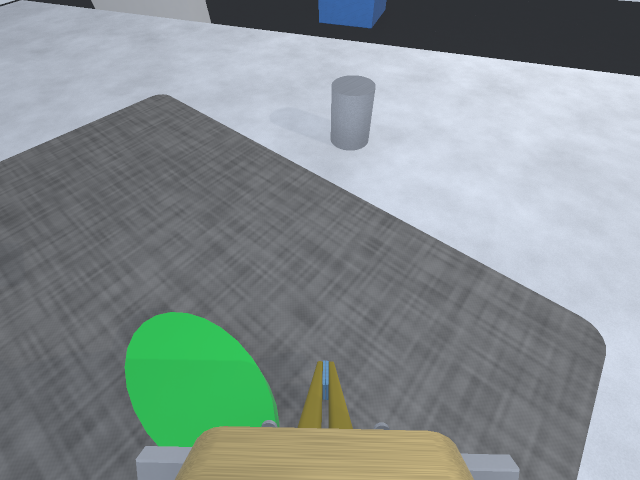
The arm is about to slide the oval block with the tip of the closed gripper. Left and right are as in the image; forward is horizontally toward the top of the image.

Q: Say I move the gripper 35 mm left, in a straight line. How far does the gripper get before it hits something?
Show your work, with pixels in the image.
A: Path of the gripper's tip: (325, 367) to (257, 367)
Height above the table: 11 mm to 11 mm
After 23 mm, a finger hits the oval block at (266, 384).
Answer: About 23 mm
